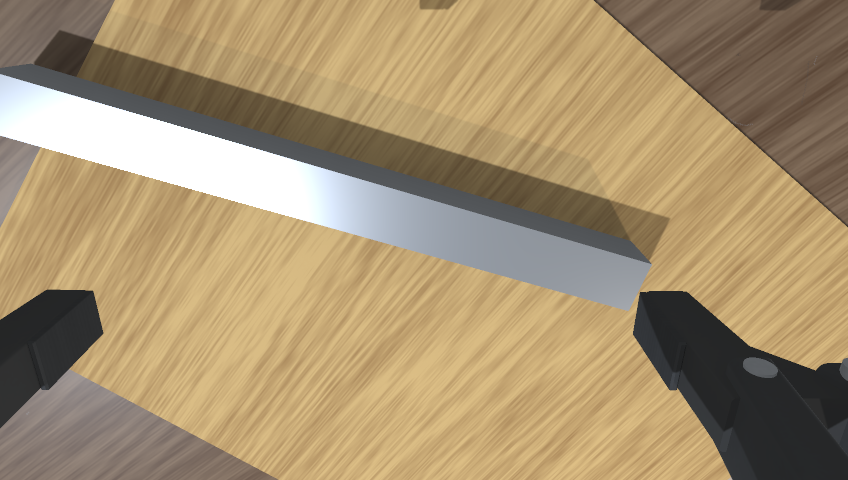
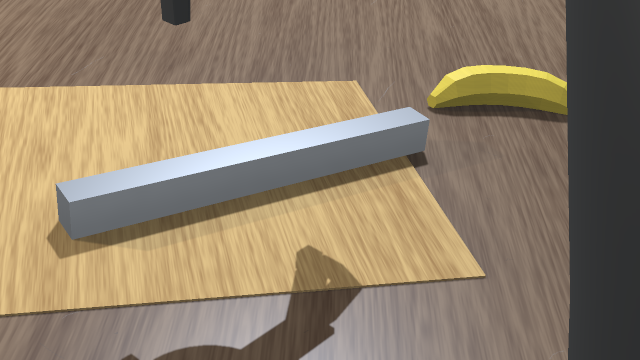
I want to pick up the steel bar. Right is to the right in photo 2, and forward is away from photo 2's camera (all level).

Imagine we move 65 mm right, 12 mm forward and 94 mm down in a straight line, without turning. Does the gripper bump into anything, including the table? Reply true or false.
false
